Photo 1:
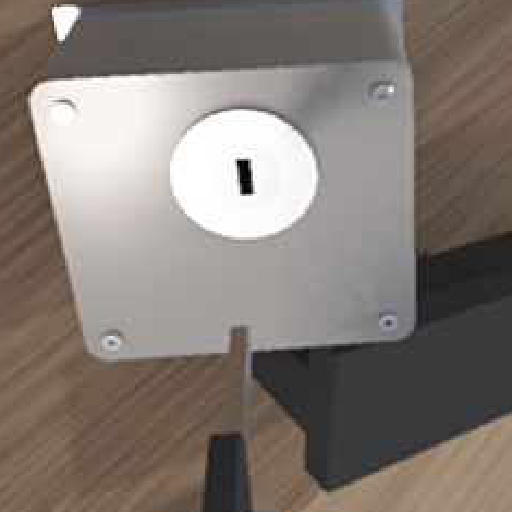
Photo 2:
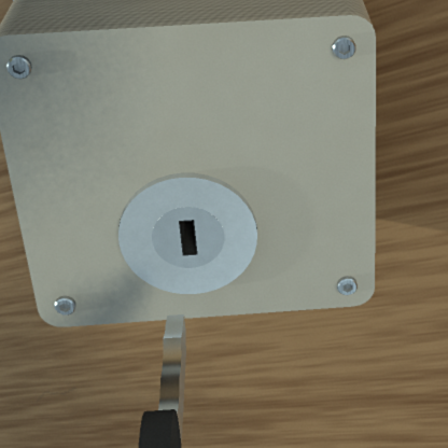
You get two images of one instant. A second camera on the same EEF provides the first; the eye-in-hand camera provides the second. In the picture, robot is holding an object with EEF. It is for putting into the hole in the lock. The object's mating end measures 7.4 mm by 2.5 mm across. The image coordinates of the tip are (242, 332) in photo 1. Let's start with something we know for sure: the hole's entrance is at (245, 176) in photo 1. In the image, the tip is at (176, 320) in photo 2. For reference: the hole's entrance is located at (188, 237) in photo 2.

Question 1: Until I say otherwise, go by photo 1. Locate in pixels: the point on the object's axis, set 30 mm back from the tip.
(233, 485)
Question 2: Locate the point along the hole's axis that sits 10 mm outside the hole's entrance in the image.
(242, 205)
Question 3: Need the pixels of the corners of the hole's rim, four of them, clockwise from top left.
(234, 158), (250, 157), (254, 195), (239, 196)
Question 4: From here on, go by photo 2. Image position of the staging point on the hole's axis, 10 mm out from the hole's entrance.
(186, 268)
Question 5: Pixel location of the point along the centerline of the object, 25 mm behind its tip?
(168, 437)
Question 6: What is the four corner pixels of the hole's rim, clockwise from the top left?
(178, 220), (194, 219), (197, 254), (182, 255)
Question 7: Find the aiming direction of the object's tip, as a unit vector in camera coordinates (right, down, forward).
[-0.07, -0.48, 0.88]
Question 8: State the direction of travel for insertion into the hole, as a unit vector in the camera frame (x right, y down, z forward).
[-0.07, -0.49, 0.87]
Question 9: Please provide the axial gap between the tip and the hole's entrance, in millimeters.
35.2 mm
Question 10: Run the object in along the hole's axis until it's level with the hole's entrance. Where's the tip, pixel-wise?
(183, 202)
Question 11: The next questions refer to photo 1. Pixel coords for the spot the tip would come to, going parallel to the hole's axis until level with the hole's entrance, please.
(249, 213)
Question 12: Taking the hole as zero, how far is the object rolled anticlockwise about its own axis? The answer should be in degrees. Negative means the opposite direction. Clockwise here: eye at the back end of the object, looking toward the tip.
-1
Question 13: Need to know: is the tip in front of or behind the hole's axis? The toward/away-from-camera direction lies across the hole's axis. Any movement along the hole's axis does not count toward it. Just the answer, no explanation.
Behind
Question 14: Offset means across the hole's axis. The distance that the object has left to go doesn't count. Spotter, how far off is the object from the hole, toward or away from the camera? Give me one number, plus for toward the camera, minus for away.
-7.6 mm
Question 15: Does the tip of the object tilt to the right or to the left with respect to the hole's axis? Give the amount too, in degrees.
0 degrees
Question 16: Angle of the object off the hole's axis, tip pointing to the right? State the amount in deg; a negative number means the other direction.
0
